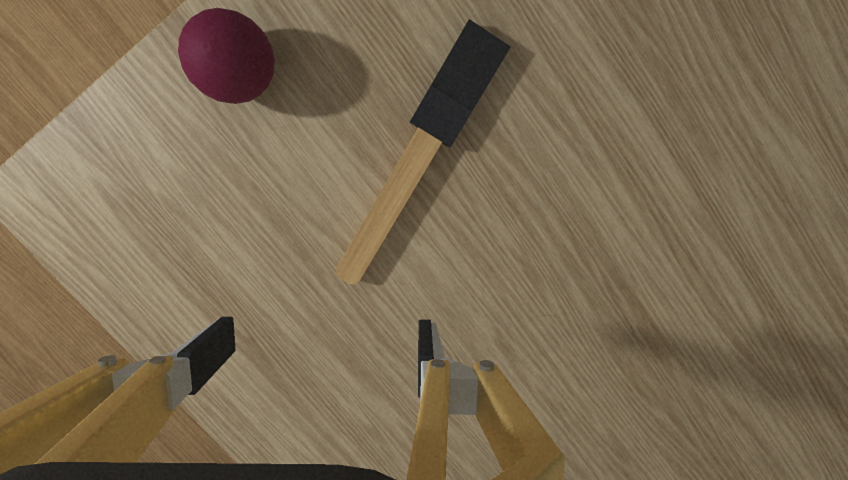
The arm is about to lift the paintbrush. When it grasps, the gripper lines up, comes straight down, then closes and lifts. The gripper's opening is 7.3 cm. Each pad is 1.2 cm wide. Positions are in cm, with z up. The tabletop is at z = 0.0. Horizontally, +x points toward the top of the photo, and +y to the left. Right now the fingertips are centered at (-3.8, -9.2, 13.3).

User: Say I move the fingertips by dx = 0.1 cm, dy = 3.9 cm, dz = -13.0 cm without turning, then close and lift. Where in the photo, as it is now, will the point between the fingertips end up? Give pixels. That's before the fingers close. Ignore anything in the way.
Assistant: (310, 255)

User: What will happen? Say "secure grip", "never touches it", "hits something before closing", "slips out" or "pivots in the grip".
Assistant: hits something before closing

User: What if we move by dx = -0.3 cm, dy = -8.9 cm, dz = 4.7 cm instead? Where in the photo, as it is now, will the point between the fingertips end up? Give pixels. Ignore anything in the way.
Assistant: (596, 410)

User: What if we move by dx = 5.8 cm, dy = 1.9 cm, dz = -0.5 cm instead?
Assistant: (272, 189)
